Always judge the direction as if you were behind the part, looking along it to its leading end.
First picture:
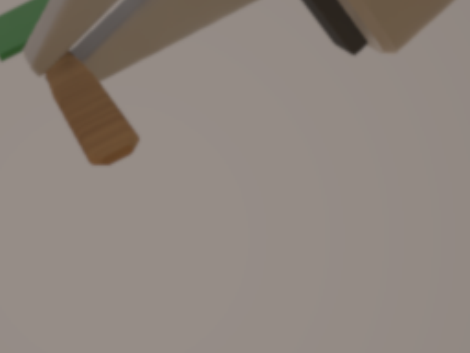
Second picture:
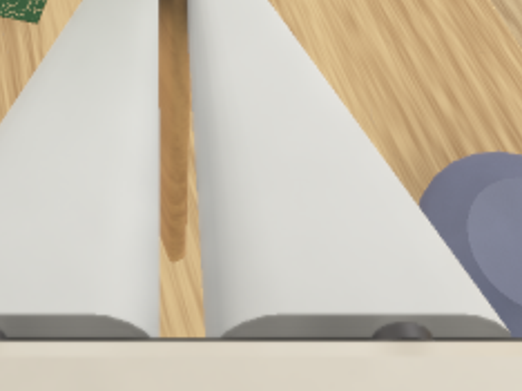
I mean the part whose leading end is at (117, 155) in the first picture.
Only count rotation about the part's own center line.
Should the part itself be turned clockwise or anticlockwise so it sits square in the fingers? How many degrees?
18 degrees clockwise
